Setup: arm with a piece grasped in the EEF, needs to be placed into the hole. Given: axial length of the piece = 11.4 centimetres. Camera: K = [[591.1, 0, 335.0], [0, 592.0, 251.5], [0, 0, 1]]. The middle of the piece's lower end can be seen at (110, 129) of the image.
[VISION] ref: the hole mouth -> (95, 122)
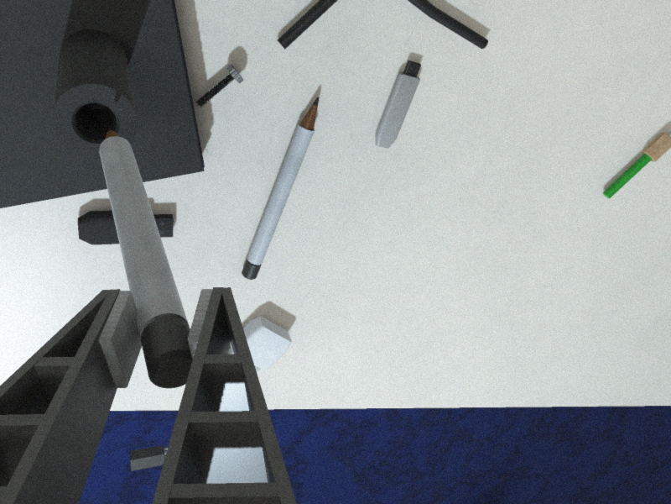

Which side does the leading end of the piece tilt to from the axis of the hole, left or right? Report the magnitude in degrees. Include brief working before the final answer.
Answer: Leading end at (110, 129)
50 mm back along its center line: (130, 203)
If it were straight, that would be at (115, 205)
The difference has a component of 14.1 px right
At about 4.08 px/mm, that's 14.1 / 4.08 = 3.5 mm
Its rear end leans asin(3.5 / 50) = 4° that way, so its leading end points left
Final answer: Left, 4°
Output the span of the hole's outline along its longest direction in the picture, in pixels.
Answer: 43 px
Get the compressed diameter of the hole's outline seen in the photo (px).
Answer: 36 px
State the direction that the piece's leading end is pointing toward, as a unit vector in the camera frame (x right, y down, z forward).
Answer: [-0.39, -0.54, 0.75]
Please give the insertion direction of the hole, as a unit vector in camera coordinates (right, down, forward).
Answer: [-0.32, -0.55, 0.77]
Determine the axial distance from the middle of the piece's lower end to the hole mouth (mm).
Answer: 6.5 mm
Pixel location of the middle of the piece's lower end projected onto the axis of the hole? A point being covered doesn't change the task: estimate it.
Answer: (96, 130)
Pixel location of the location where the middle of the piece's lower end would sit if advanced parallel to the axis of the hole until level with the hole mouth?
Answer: (109, 121)
